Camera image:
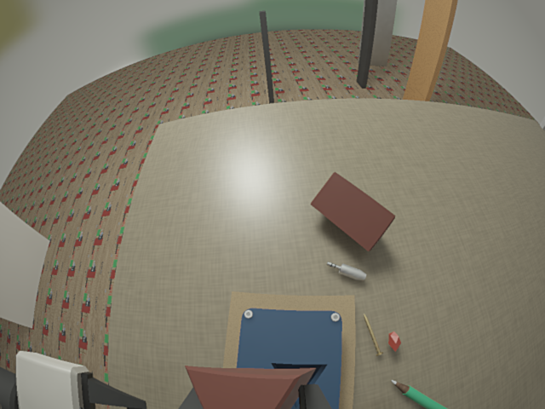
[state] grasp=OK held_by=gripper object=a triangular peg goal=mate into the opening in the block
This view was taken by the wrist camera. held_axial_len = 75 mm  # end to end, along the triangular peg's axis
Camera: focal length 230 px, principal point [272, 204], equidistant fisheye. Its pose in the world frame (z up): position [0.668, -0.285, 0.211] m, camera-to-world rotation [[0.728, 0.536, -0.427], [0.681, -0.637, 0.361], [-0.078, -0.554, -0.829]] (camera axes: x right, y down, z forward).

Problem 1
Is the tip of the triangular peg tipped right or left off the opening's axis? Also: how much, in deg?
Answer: right, 9.1°
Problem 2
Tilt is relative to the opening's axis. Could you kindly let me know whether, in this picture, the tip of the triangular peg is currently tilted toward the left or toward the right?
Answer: The tip is tilted toward the right.
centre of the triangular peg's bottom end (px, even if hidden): [282, 386]
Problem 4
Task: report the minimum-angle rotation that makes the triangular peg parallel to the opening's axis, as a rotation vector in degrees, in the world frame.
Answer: [-2, 10, 0]
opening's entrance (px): [298, 379]
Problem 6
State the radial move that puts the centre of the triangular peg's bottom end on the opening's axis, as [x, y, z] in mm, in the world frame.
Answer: [7.9, 6.8, 0.0]
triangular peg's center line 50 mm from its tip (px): [258, 397]
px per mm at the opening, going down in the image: 1.2
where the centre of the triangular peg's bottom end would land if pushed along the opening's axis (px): [284, 379]
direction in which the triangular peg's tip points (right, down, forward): [0.23, 0.62, 0.75]
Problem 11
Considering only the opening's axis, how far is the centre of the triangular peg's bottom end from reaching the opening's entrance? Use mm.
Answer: Hard to tell when looking along the axis: probably 17 to 37 mm. A side view would help.
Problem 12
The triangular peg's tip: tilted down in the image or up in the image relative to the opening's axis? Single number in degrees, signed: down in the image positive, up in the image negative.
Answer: 5.6
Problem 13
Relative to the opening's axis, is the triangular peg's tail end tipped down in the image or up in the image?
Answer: up
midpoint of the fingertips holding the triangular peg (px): [257, 386]
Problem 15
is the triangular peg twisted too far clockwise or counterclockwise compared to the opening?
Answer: counterclockwise
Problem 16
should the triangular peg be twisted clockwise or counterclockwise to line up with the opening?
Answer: clockwise
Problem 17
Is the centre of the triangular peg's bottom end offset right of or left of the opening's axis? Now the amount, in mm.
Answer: left, 10 mm
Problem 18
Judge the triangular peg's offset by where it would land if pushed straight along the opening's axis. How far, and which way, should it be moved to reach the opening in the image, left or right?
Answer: 10 mm right
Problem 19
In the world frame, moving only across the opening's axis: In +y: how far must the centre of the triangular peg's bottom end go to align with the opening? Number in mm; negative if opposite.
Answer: 7
